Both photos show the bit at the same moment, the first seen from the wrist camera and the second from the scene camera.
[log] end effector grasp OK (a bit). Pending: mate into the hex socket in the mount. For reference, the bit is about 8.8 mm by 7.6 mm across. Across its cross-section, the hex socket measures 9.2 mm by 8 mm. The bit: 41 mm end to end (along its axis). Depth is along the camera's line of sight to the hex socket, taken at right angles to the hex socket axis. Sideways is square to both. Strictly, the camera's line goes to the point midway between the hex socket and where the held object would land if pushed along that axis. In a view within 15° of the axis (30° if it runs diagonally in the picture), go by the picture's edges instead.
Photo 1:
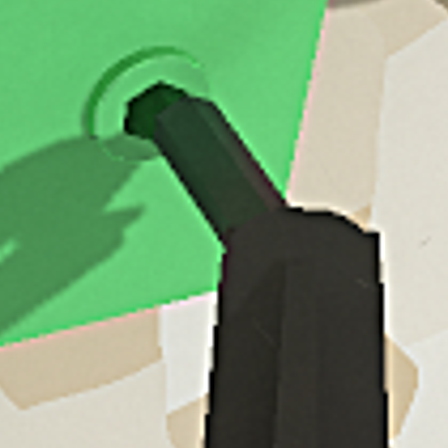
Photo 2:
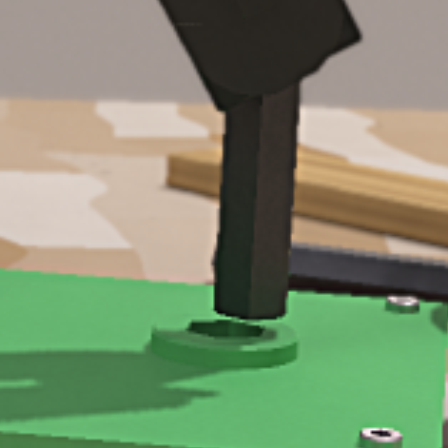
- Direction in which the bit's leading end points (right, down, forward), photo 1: [-0.49, -0.67, 0.55]
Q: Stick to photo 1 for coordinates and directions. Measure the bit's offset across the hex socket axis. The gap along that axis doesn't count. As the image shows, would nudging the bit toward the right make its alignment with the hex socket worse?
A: Yes
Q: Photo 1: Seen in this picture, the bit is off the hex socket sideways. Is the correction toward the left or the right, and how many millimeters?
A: Toward the left, 2.0 mm
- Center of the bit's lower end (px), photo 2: [250, 311]
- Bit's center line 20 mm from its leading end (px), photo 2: [261, 124]
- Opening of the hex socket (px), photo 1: [155, 111]
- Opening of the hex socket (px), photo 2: [225, 329]
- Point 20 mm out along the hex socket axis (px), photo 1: [231, 213]
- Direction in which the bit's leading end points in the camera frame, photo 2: [-0.06, 0.97, 0.25]
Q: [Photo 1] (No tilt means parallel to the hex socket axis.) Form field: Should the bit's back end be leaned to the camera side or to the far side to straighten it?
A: The back end should be leaned 4° to the camera side.
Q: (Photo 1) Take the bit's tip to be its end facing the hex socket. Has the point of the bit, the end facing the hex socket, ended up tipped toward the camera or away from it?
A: Toward the camera
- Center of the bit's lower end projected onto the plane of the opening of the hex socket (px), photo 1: [174, 108]
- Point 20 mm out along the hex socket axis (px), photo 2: [236, 141]
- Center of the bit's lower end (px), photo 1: [181, 119]
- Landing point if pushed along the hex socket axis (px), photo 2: [249, 331]
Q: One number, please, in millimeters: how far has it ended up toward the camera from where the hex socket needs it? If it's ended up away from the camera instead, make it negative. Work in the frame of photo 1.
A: -1.5 mm
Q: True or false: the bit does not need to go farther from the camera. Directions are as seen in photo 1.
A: True
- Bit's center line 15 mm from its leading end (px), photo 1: [239, 201]
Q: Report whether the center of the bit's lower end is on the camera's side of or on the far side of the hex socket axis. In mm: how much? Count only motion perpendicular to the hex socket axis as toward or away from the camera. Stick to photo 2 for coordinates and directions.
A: Camera's side, 0.3 mm
